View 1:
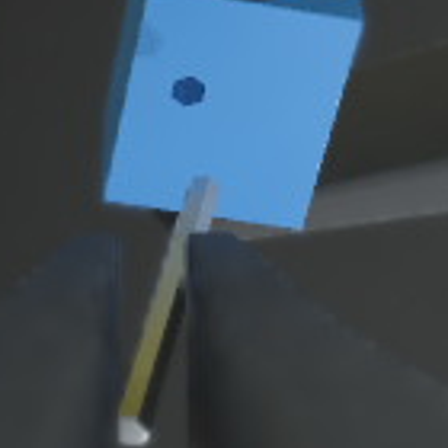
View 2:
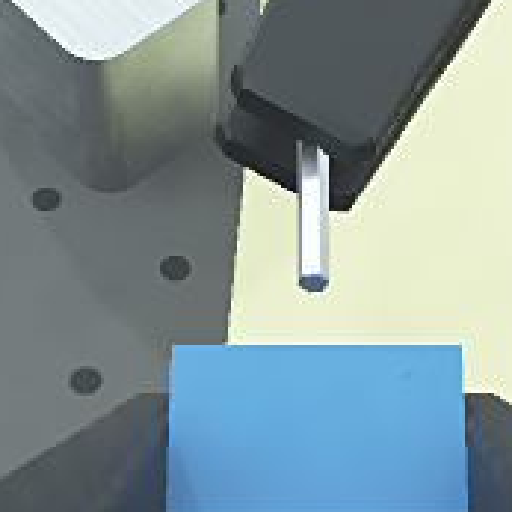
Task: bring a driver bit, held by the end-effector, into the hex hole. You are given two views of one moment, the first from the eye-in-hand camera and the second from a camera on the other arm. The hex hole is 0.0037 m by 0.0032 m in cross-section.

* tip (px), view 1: [204, 188]
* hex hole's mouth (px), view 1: [188, 91]
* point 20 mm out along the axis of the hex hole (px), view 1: [194, 208]
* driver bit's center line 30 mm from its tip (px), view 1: [144, 383]
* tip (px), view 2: [313, 284]
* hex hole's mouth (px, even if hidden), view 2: [336, 414]
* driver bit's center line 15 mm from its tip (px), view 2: [313, 170]
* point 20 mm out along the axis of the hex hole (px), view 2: [336, 230]
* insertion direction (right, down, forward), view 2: [0.00, 0.93, -0.37]
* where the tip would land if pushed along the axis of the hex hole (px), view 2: [313, 407]
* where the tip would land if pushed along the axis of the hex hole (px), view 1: [199, 112]
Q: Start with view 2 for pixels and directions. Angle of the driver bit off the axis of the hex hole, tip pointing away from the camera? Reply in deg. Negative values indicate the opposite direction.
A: -12
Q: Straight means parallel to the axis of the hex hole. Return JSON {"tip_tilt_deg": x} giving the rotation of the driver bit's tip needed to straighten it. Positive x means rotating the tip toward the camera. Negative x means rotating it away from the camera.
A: {"tip_tilt_deg": -12}
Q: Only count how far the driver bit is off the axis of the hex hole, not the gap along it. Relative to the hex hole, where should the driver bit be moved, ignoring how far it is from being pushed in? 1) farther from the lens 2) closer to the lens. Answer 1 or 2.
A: 1
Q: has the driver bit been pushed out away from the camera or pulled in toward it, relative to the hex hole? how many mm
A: pulled in toward the camera, 1.6 mm
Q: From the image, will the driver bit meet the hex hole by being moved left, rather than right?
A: No
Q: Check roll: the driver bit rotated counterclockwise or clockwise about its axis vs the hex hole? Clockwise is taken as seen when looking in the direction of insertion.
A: clockwise
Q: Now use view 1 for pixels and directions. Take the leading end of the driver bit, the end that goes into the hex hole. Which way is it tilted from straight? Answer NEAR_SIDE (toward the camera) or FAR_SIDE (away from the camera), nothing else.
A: FAR_SIDE
